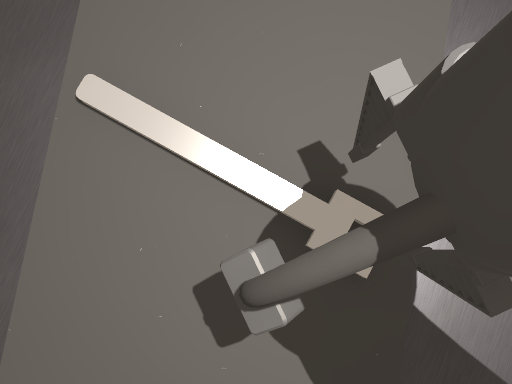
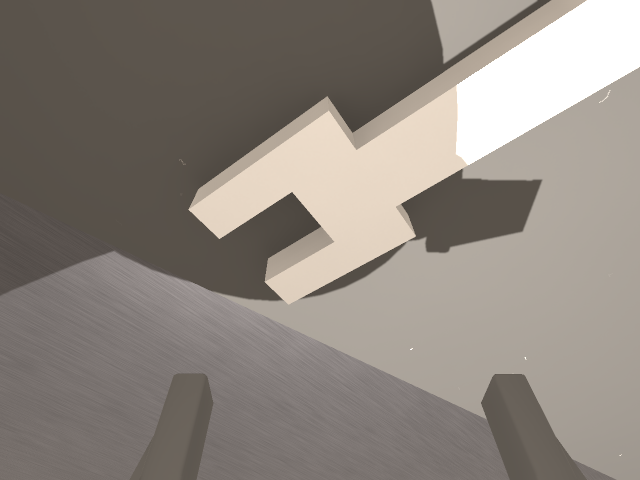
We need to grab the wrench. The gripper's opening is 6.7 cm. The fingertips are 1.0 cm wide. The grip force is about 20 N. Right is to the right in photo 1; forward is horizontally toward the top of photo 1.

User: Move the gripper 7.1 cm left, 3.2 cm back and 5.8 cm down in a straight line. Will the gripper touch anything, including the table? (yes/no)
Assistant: yes
